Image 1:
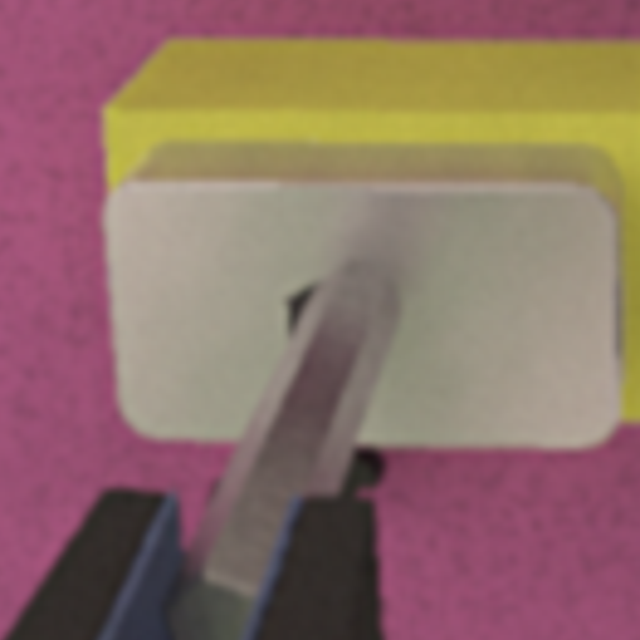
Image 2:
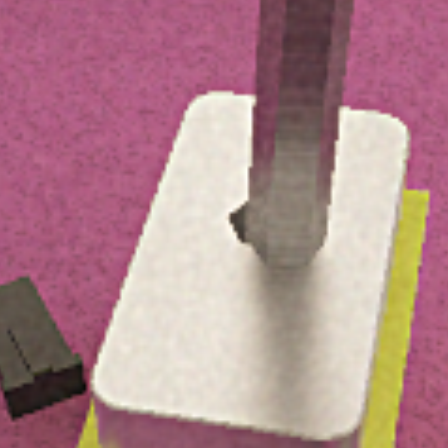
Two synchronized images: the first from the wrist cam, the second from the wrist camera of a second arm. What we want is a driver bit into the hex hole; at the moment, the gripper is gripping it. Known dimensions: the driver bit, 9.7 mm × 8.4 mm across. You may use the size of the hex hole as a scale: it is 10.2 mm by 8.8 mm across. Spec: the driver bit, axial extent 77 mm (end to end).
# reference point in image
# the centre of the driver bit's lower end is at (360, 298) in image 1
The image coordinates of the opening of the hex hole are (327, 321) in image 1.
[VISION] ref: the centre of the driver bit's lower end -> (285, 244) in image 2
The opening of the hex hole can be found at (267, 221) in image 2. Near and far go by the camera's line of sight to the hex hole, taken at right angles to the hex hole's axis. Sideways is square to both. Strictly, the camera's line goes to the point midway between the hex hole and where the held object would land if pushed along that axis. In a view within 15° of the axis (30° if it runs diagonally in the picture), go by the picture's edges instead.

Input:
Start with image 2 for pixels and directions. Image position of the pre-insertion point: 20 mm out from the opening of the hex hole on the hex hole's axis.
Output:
(271, 91)
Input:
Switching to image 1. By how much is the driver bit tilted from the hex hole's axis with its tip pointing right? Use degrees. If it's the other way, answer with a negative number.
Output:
+0.7
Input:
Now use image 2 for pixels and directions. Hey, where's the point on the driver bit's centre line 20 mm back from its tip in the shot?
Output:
(296, 113)
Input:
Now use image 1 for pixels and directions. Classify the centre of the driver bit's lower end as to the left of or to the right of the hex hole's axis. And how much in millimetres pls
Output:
2.3 mm right
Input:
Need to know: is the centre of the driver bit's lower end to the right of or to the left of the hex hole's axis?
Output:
Right
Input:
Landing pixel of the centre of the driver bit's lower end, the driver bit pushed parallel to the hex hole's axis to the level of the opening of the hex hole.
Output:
(360, 297)
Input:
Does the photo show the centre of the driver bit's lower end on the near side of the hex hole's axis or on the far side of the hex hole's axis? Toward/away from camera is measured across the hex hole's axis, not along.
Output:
Near side
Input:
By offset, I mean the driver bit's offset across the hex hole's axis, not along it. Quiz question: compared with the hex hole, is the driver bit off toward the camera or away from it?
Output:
Toward it
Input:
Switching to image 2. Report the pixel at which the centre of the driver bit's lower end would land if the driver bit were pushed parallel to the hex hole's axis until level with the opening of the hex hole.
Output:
(285, 245)
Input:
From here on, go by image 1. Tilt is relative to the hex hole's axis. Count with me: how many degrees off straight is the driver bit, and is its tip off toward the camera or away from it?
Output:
1.9 degrees, away from the camera.
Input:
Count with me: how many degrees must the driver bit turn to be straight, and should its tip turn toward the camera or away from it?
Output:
1.9 degrees, toward the camera.
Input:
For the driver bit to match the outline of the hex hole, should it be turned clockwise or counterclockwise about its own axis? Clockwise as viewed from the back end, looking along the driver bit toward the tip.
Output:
Clockwise
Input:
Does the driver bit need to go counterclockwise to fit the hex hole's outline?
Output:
No
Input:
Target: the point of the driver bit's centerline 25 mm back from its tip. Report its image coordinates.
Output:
(324, 380)
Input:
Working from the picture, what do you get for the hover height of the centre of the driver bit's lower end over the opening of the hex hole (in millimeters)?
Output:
0.3
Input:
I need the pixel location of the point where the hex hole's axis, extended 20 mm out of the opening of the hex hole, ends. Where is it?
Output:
(297, 393)
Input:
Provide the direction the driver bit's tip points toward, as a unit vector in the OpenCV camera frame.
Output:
[0.00, -0.16, 0.99]
